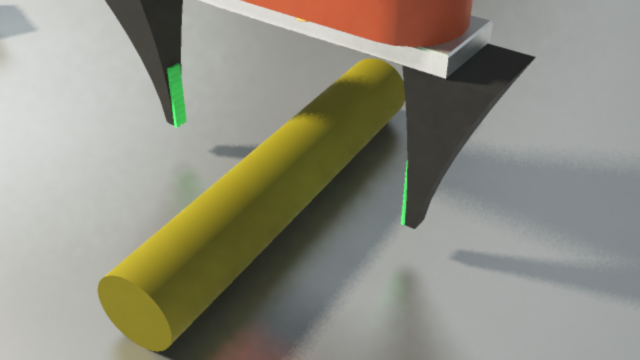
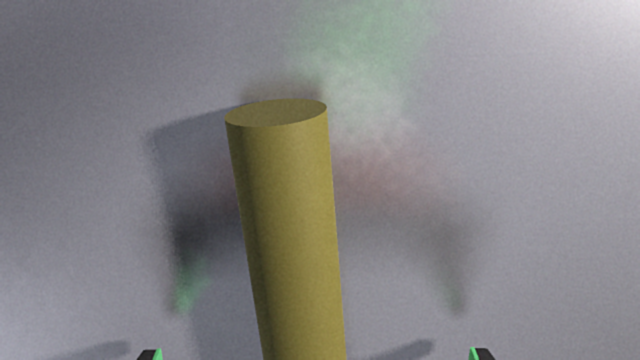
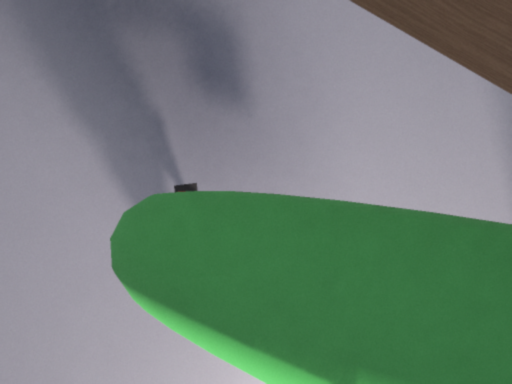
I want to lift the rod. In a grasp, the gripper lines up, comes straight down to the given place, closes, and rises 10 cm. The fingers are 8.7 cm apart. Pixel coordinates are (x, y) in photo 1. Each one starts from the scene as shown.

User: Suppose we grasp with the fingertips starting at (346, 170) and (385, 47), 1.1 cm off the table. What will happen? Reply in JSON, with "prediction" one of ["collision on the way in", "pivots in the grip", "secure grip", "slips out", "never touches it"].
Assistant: {"prediction": "slips out"}

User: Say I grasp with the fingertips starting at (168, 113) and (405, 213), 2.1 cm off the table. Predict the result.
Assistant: It slips out as the fingers close.

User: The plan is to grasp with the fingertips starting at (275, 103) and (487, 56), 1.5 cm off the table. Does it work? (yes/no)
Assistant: no

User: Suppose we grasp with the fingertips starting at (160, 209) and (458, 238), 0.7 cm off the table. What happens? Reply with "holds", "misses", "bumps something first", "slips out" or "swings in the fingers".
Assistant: holds

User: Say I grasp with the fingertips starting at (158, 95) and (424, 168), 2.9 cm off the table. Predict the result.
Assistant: The fingers miss it, and close on air.

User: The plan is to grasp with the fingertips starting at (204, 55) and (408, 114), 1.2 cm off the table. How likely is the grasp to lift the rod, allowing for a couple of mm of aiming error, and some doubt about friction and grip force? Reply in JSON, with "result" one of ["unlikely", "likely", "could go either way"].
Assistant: {"result": "could go either way"}
